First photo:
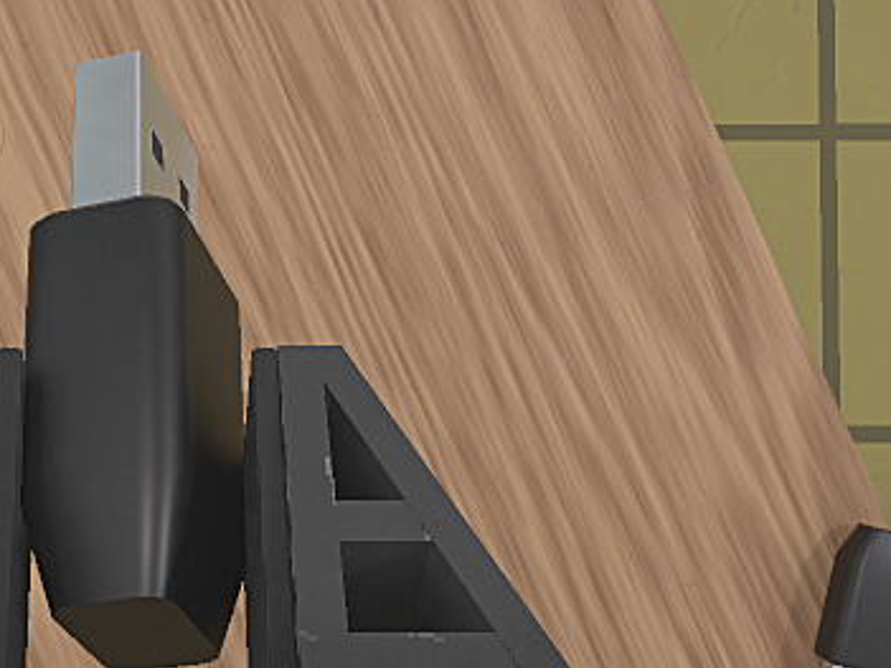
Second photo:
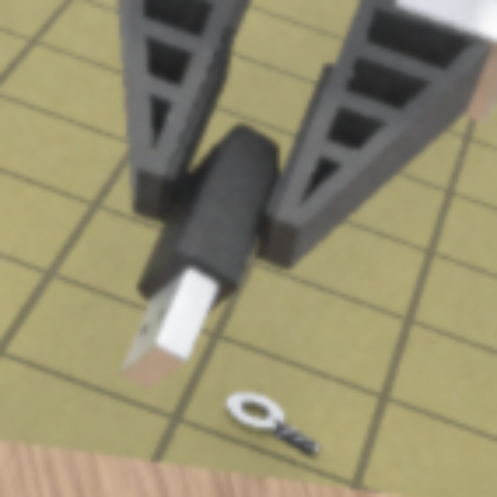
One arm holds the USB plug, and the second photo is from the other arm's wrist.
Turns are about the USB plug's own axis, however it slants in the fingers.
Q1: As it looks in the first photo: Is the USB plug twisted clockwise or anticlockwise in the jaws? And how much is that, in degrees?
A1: Anticlockwise, 19°
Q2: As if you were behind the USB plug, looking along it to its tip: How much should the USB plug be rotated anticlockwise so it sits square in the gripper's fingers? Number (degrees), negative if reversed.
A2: -19
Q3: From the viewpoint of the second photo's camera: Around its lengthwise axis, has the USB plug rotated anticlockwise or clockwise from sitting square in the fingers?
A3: Clockwise
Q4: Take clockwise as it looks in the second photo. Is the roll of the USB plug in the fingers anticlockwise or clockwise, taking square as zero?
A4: Clockwise
